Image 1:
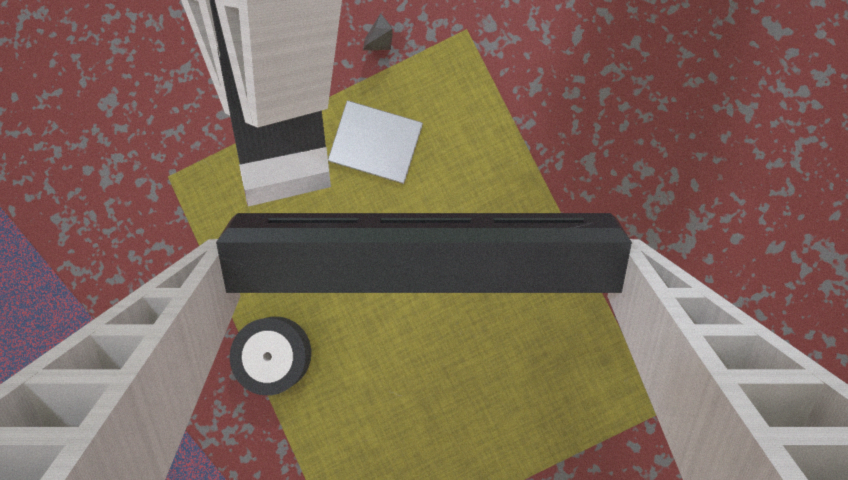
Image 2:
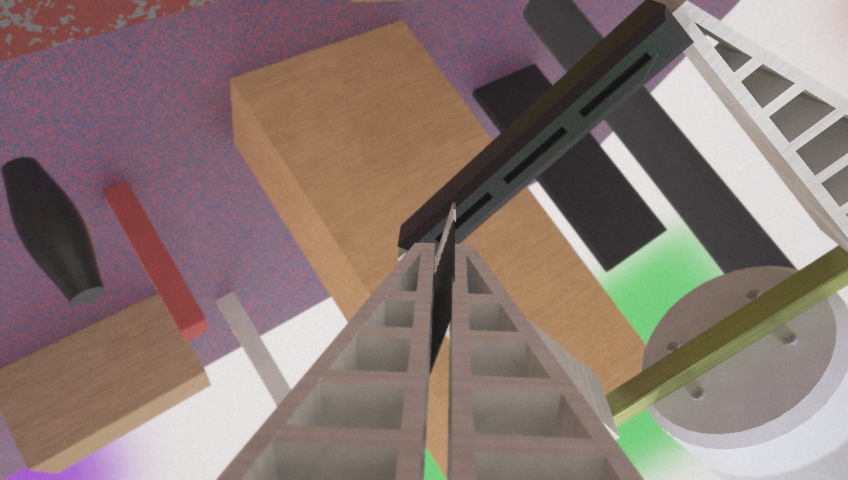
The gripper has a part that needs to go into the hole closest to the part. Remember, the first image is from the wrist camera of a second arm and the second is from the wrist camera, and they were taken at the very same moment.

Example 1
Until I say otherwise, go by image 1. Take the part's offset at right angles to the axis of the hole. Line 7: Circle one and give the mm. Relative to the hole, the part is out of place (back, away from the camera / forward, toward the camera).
Back, away from the camera, 3.5 mm

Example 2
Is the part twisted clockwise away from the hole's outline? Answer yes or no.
No

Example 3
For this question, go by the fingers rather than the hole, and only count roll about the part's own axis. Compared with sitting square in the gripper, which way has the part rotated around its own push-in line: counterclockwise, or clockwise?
It has rotated clockwise, by 14 degrees.

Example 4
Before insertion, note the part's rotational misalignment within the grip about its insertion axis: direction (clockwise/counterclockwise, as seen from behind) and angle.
Clockwise, 14°

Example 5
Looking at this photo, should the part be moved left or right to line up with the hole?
It should be moved right.

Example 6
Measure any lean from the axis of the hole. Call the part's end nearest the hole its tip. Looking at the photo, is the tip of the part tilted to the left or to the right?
To the right.

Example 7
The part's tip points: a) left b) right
b
